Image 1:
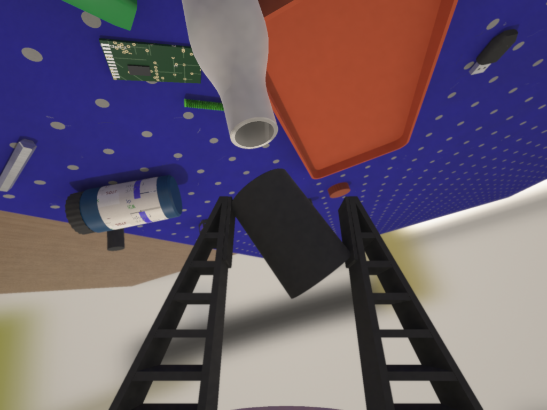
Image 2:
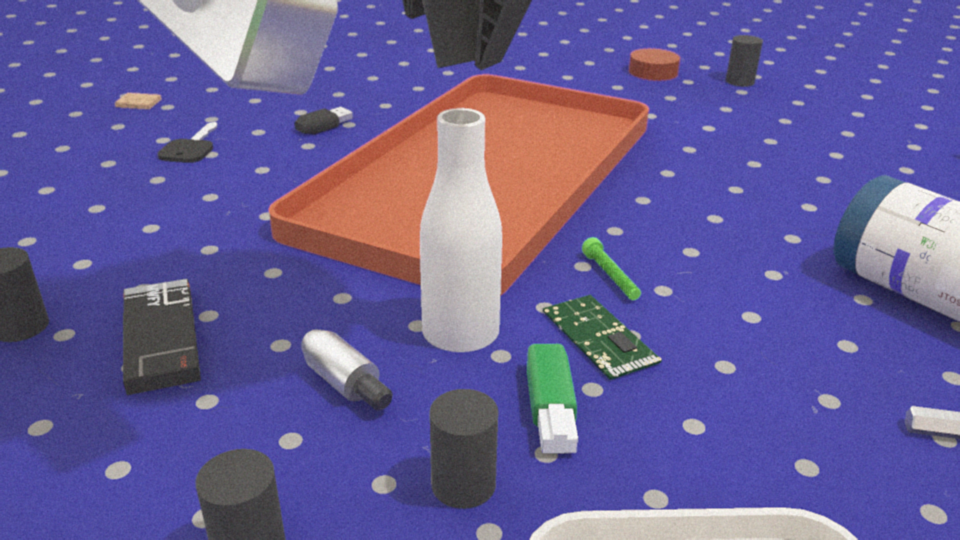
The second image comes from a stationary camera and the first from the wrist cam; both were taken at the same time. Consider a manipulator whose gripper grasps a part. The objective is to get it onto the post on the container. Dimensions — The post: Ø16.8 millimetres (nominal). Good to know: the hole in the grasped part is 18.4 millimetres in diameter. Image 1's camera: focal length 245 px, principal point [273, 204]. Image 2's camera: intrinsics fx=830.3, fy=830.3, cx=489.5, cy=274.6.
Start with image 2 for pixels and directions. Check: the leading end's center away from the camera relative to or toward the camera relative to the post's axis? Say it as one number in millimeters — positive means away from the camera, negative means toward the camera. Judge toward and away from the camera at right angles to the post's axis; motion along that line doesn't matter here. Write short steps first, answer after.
Image 2: leading end at [467, 62], post at [461, 116]
Image 1: leading end at [258, 190], post at [254, 134]
Let g be the gap along the axis, d the offset away from image 2's camera, and s the offset to the right in image 2
s ≈ 2.2 mm
In image 2 it looks 18.3 mm out along the axis: 0.93 g + 0.37 d = 18.3
In image 1 it looks -3.2 mm across the axis (right is positive): 0.68 d - 0.73 s = -3.2
Solving: g = 20.6 mm, d = -2.3 mm
So: -2.3
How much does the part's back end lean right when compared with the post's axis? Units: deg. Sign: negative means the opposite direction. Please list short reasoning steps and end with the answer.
Leading end at [467, 62]
10 mm back along its center line: [461, 31]
If it were straight, that would be at [467, 32]
The difference has a component of 6.5 px left
At about 3.0 px/mm, that's 6.5 / 3.0 = 2.2 mm
Its back end leans asin(2.2 / 10) = 13° that way, so its leading end points right
So: -13
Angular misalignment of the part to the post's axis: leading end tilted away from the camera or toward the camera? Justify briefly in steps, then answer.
If it were straight, the part would be seen about 72° from end-on
It's seen about 89° from end-on
Its back end leans 89 - 72 = 17° away from the camera, so its leading end points toward the camera
So: Toward
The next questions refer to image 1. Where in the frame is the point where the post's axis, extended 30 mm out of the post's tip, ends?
[276, 215]
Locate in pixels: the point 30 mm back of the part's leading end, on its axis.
[317, 271]
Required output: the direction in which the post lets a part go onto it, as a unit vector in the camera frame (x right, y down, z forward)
[-0.24, -0.91, 0.33]
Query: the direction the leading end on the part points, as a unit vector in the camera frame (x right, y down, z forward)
[-0.57, -0.78, 0.25]
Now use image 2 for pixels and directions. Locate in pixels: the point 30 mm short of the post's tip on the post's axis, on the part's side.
[461, 32]
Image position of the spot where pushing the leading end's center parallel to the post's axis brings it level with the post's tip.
[467, 119]
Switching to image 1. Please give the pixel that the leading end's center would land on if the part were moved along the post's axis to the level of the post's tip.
[245, 136]
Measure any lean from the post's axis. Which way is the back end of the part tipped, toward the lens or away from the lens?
Away from the lens
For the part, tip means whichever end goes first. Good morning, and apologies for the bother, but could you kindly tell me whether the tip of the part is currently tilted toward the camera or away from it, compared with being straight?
Toward
